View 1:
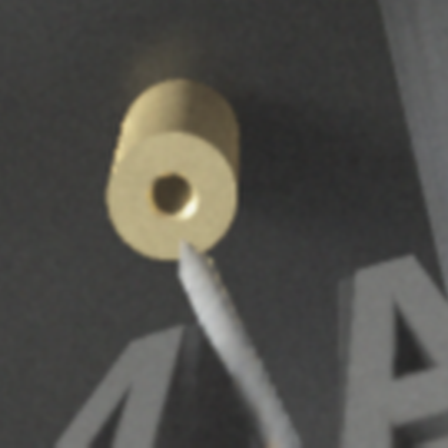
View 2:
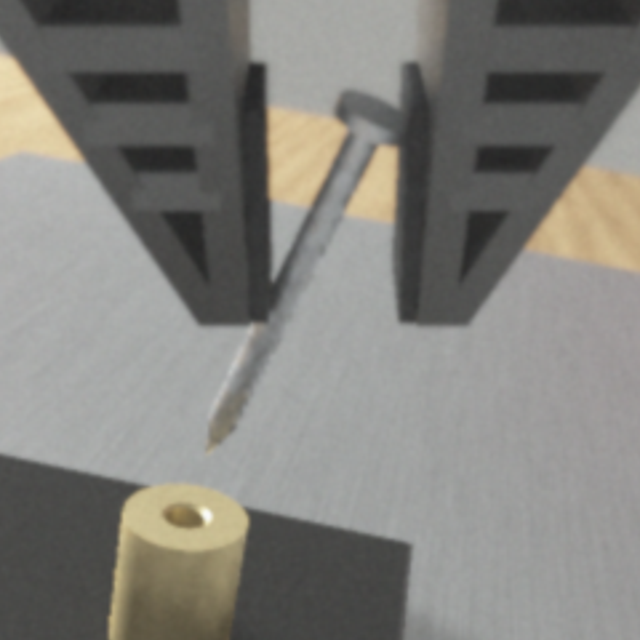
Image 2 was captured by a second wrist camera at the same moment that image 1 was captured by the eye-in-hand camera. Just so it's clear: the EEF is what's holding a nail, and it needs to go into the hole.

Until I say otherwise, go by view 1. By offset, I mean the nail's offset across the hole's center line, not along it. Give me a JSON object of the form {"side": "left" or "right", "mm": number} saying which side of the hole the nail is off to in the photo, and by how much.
{"side": "right", "mm": 1}

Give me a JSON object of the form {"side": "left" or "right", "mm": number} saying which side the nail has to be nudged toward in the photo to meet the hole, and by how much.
{"side": "left", "mm": 1}
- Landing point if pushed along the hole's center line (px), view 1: (188, 202)
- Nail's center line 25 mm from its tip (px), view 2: (349, 165)
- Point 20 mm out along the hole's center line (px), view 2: (220, 262)

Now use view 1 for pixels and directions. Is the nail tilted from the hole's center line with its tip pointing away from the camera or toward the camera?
Toward

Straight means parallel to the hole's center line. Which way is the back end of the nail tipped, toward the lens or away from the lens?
Away from the lens
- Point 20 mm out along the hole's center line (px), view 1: (148, 353)
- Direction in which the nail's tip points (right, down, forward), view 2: [-0.40, 0.77, 0.49]
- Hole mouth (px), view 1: (172, 196)
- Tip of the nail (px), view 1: (183, 241)
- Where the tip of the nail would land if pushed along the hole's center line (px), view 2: (197, 523)

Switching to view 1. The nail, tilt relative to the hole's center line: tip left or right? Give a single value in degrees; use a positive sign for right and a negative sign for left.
-19
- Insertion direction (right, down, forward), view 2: [-0.16, 0.94, 0.30]
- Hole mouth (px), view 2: (186, 515)
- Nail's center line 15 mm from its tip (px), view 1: (253, 391)
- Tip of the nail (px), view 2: (206, 453)
